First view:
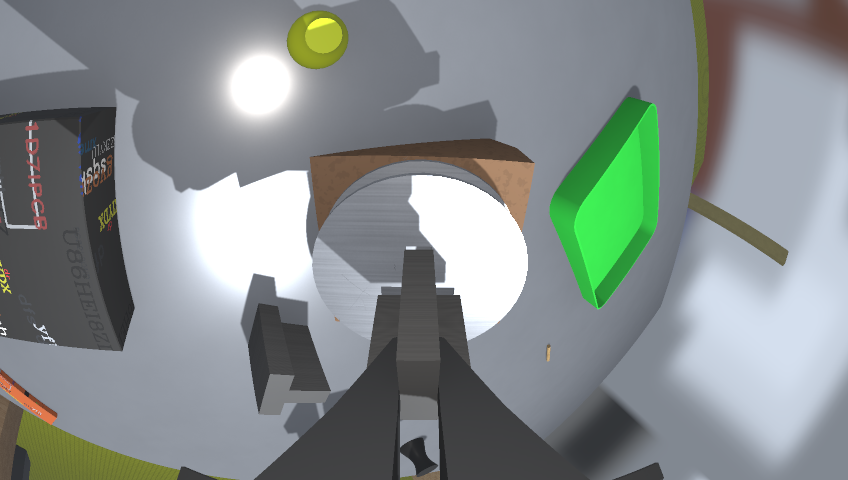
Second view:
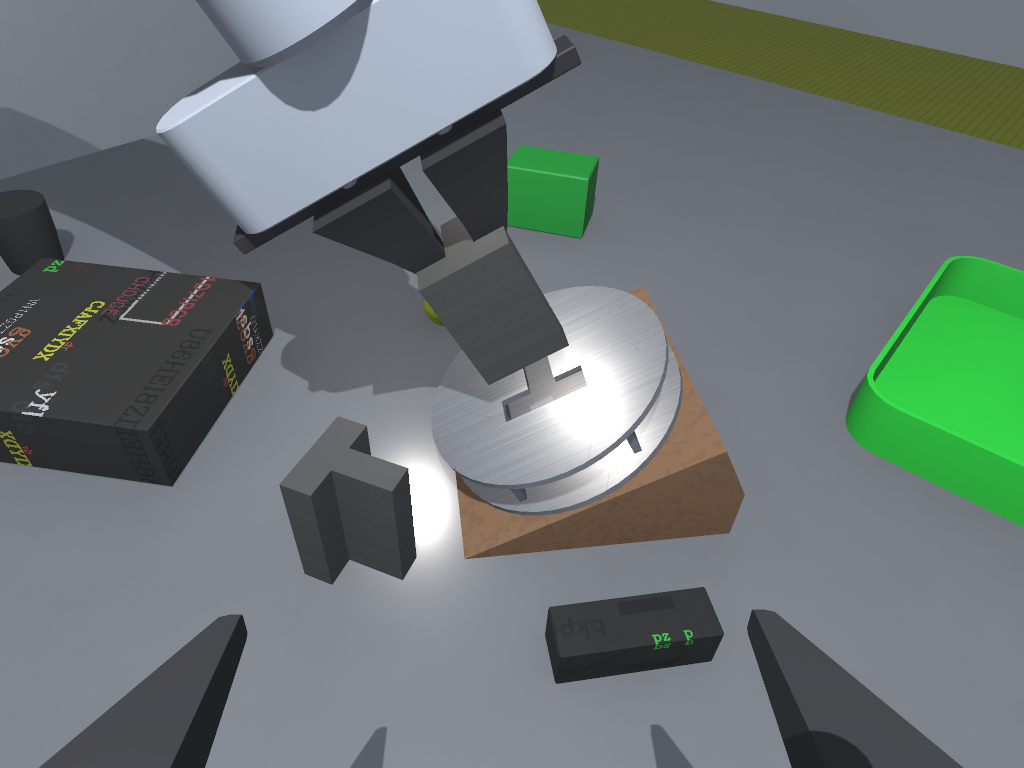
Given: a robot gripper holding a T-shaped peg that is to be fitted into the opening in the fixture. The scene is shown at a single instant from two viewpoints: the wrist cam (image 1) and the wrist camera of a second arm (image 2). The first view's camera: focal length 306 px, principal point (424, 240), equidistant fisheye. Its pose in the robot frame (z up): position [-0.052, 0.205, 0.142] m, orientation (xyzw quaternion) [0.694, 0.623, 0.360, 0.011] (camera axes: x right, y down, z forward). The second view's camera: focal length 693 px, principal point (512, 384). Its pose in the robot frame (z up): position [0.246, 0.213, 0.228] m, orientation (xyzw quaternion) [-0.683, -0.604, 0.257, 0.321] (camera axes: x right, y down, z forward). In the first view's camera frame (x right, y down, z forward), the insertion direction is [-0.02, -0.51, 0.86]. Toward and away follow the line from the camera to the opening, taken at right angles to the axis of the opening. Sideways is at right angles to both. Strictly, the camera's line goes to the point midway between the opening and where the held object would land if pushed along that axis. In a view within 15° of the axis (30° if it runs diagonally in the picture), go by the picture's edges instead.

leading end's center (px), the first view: (418, 285)
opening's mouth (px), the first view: (418, 278)
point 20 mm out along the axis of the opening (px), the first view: (418, 308)
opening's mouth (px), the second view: (538, 374)
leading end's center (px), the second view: (520, 338)
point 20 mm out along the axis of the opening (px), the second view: (517, 342)
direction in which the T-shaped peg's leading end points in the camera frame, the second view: [0.44, 0.63, 0.64]
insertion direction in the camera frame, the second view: [0.43, 0.63, 0.64]
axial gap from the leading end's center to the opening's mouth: 14.7 mm
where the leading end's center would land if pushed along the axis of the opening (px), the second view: (535, 362)
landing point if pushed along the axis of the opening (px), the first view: (418, 264)
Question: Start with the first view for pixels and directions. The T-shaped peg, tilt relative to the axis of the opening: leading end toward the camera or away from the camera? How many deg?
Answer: 0°
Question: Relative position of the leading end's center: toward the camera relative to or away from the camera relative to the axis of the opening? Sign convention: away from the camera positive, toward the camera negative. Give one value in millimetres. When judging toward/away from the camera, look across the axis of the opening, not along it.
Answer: -8.0
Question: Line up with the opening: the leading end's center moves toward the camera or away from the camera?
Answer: away
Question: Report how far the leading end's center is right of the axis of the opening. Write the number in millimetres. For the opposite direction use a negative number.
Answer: 0.4
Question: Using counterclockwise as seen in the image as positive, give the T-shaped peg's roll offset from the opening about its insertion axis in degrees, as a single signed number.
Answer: 2
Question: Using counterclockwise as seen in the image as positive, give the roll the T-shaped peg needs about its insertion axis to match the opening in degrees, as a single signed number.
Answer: -2
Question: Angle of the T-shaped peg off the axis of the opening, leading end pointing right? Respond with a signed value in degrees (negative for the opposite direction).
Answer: 0
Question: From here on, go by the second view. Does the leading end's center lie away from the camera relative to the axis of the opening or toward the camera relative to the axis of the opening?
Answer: away
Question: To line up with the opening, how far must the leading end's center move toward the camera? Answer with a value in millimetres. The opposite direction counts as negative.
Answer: 7.9
